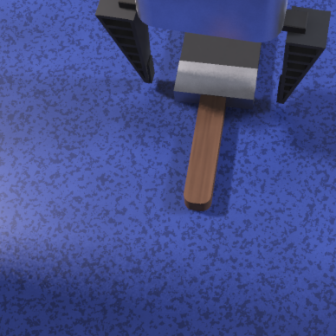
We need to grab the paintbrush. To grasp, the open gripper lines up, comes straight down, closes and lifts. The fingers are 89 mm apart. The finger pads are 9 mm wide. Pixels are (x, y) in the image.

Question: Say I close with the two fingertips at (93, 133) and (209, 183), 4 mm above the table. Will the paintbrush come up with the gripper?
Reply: No
